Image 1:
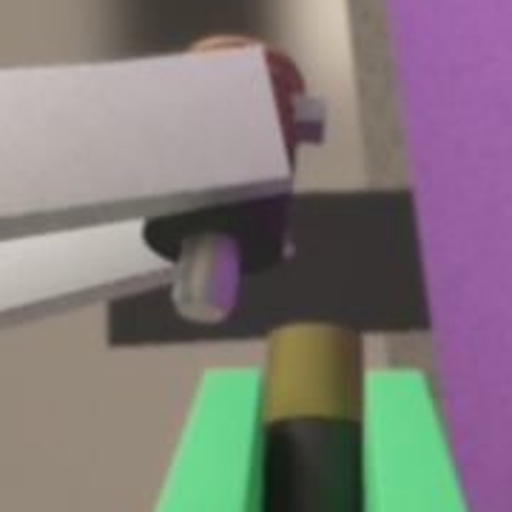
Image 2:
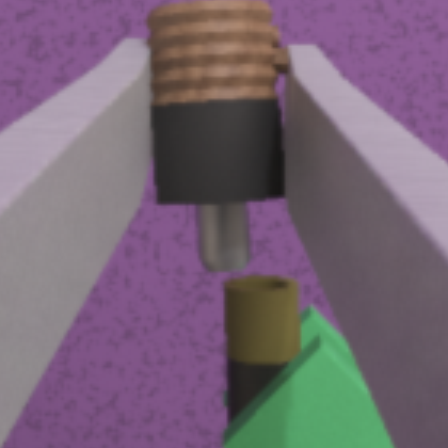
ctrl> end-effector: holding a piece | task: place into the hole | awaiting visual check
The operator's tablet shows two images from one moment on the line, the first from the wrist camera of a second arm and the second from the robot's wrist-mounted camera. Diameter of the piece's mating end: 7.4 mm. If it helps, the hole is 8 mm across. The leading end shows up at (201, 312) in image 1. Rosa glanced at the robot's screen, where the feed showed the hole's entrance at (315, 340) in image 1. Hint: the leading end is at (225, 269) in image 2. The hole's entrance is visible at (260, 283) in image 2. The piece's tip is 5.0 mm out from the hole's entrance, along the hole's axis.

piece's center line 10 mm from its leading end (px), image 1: (213, 239)
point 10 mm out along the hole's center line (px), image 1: (316, 260)
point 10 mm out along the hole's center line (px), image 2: (258, 215)
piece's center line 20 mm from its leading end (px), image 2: (215, 121)
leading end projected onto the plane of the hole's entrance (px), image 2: (226, 306)
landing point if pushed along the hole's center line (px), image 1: (198, 352)
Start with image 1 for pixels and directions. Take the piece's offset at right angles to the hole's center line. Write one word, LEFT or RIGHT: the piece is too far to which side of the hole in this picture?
LEFT
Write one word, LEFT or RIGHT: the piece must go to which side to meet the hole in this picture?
RIGHT
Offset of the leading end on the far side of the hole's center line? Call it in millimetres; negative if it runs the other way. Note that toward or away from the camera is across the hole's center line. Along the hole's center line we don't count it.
6
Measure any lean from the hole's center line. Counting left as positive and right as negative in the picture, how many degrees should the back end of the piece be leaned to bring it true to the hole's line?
5°
